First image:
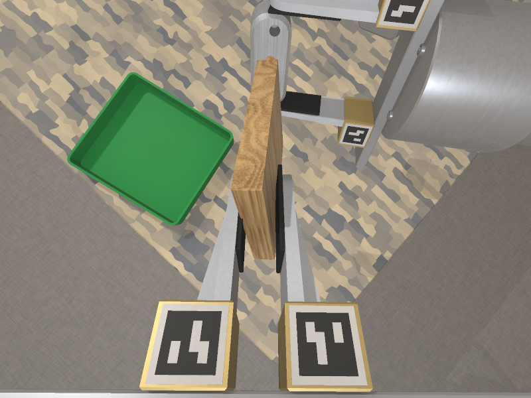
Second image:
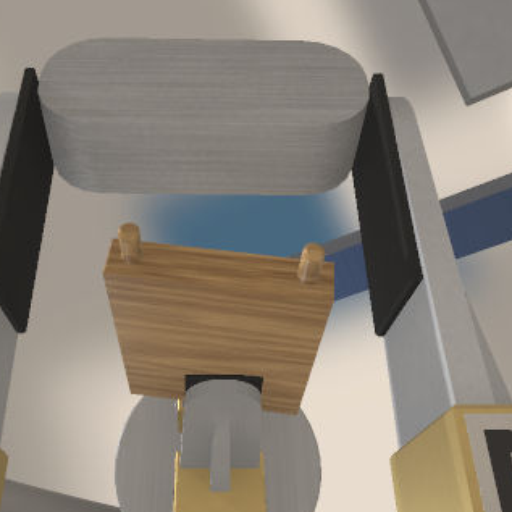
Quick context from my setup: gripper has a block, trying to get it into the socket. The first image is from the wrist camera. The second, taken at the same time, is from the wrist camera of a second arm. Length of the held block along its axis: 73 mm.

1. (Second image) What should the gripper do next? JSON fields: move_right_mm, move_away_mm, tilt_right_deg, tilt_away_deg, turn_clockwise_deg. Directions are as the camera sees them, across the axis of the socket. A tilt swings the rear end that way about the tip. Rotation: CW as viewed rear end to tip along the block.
{"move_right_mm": -3.2, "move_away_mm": 0.2, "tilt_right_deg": 0, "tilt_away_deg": -5, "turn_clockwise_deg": 7}

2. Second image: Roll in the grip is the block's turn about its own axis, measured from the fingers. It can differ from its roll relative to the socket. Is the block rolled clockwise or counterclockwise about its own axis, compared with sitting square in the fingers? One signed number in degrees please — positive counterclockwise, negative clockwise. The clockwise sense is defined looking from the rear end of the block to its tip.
+7

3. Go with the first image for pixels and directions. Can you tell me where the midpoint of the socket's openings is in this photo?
(272, 67)

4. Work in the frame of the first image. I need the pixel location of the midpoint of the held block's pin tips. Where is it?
(273, 95)

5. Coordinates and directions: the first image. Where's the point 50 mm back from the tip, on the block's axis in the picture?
(263, 175)

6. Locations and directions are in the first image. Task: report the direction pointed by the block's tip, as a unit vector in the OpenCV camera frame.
[0.08, -0.81, 0.58]

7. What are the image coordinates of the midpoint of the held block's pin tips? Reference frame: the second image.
(220, 240)

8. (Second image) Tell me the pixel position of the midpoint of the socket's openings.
(203, 163)

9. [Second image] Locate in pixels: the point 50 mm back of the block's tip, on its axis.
(216, 353)

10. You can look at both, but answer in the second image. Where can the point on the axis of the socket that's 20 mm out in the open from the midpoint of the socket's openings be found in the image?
(202, 239)

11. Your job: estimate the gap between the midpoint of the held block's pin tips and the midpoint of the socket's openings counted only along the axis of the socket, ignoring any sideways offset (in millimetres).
20 mm

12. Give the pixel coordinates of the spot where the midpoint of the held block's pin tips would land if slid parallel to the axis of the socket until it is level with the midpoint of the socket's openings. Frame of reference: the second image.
(223, 165)

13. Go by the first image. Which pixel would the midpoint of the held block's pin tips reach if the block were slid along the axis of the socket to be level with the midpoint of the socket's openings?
(273, 73)

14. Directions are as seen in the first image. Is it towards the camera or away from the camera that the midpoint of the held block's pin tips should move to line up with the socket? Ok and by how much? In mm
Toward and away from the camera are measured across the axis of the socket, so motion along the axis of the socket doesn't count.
towards, 3 mm
